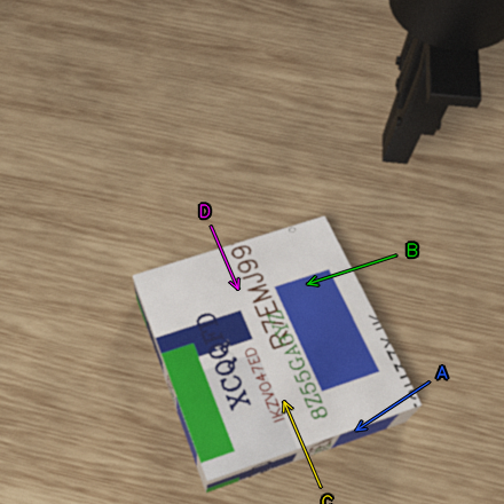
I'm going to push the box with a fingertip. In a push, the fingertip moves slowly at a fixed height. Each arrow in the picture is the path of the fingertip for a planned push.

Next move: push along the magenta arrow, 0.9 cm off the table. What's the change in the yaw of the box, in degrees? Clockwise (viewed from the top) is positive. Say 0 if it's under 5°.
0
